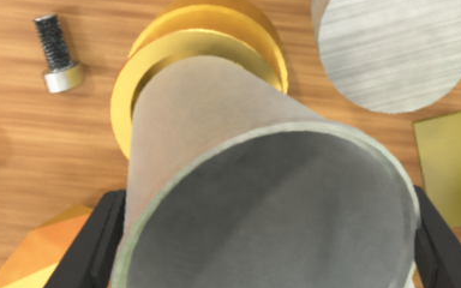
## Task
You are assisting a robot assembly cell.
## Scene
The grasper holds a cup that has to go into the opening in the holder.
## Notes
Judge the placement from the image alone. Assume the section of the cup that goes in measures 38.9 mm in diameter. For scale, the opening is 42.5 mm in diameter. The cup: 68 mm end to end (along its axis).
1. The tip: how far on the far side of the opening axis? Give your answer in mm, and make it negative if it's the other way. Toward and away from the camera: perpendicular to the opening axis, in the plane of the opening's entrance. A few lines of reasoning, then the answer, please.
Tip at [200, 119], opening at [197, 115]
Gap along the axis ≈ 10.9 mm
Pushed straight in, it lands at [203, 105]
Its miss has a component of 11.1 px towards the camera
Scale that way ≈ 2.97 px/mm
Offset = 11.1 / 2.97 = 3.7 mm
=> -3.7

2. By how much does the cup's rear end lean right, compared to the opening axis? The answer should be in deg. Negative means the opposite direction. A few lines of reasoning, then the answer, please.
Tip at [200, 119]
50 mm back along its center line: [250, 216]
If it were straight, that would be at [174, 219]
The difference has a component of 73.6 px right
At about 4.89 px/mm, that's 73.6 / 4.89 = 15.1 mm
Its rear end leans asin(15.1 / 50) = 18° that way, so its tip points left
=> 18
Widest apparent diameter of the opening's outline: 135 px
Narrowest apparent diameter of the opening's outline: 124 px
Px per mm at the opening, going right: 3.2
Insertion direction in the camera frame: [-0.02, -0.24, 0.97]
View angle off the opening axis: 24°
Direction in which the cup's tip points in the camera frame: [-0.32, -0.25, 0.91]
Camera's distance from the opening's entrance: 17.0 cm
